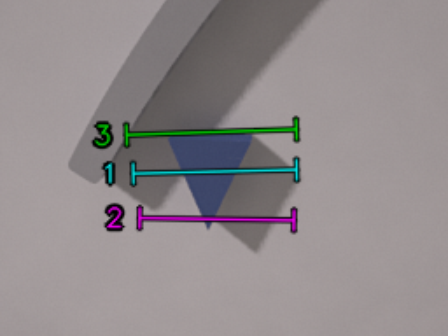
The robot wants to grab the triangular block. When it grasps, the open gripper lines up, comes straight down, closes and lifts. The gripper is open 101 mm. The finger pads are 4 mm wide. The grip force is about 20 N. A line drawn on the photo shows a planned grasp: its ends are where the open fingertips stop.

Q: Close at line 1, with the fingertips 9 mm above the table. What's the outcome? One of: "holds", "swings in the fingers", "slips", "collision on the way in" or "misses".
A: holds
